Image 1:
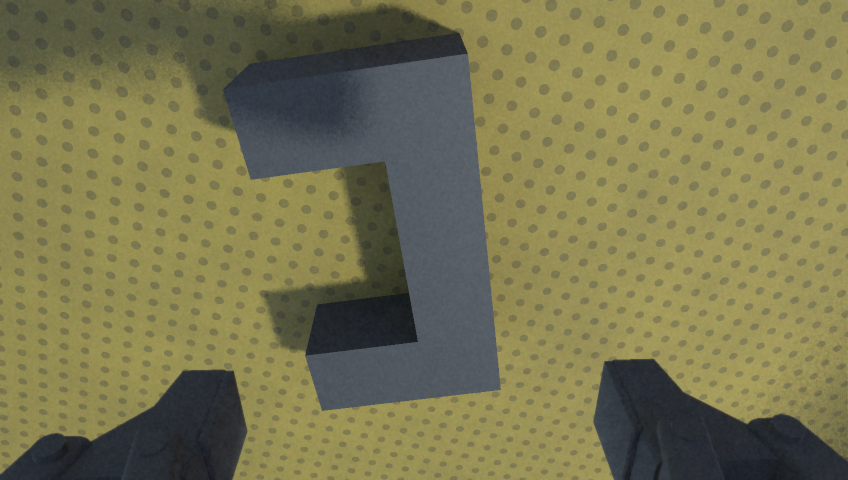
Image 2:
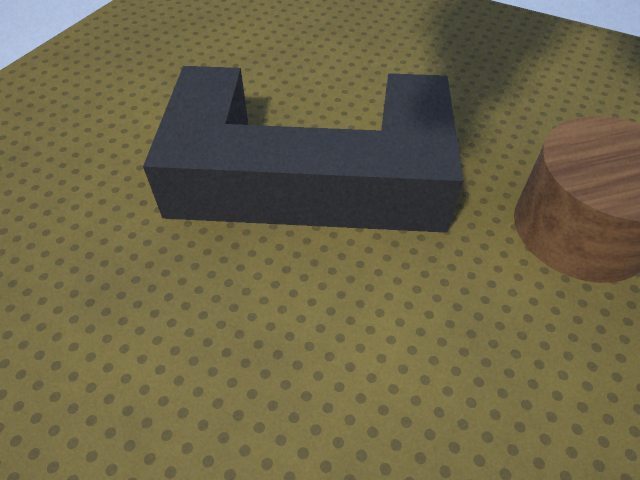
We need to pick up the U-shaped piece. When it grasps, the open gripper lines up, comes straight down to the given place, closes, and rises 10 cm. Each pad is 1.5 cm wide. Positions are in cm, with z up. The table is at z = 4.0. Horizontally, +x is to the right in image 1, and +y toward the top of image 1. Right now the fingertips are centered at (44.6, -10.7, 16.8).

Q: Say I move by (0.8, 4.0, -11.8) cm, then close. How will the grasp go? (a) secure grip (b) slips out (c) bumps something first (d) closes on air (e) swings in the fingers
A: c

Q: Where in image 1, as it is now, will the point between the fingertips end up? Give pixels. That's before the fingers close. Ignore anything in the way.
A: (437, 45)

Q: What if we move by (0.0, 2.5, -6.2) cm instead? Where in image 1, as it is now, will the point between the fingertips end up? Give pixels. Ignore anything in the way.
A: (416, 148)

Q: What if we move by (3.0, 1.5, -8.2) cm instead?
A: (517, 156)

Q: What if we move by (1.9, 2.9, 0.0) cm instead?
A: (539, 259)

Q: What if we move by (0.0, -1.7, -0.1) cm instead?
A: (420, 454)

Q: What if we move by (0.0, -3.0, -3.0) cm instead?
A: (418, 398)

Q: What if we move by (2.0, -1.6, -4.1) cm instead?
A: (494, 327)

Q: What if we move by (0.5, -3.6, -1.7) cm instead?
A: (438, 453)

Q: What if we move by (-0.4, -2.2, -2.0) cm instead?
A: (400, 402)
